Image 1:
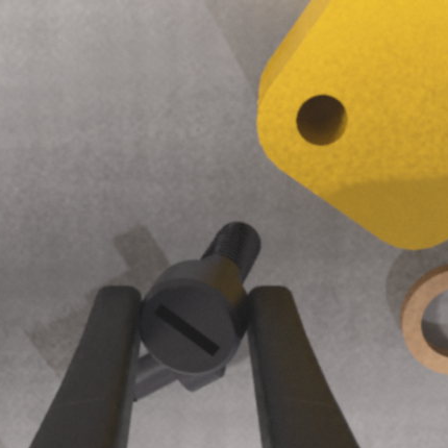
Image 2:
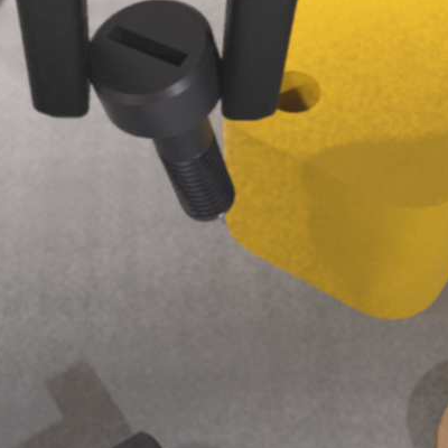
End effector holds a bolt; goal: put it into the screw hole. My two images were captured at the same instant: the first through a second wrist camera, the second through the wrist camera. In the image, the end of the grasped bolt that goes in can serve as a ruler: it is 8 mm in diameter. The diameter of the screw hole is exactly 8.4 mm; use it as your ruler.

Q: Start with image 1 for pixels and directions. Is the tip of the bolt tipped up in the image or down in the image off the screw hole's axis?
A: Up

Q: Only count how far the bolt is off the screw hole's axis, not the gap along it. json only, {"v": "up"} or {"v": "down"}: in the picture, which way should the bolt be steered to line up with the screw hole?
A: {"v": "up"}

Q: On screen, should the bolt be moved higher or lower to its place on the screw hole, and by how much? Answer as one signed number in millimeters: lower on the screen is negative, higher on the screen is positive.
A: +20.5 mm

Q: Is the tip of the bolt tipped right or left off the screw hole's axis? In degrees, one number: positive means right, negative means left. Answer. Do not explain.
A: 11

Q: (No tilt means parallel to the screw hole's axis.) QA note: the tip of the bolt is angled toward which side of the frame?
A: Right

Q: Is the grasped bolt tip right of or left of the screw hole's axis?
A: Left

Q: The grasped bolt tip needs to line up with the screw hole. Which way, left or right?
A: Right

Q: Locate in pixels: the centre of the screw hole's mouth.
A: [321, 120]

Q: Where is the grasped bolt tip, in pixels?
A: [239, 242]

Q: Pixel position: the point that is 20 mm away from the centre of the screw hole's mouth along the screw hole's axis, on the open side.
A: [328, 147]

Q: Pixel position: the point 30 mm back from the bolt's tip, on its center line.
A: [194, 316]

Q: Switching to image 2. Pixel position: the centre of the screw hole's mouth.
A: [293, 91]

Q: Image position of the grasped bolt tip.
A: [208, 198]

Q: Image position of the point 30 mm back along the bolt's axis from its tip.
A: [156, 69]

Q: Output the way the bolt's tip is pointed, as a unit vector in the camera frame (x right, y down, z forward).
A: [0.21, 0.52, 0.83]

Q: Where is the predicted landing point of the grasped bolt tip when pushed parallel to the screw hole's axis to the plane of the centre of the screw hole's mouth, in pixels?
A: [208, 205]

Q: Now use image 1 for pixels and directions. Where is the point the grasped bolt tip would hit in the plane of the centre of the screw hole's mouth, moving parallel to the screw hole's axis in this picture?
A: [239, 238]
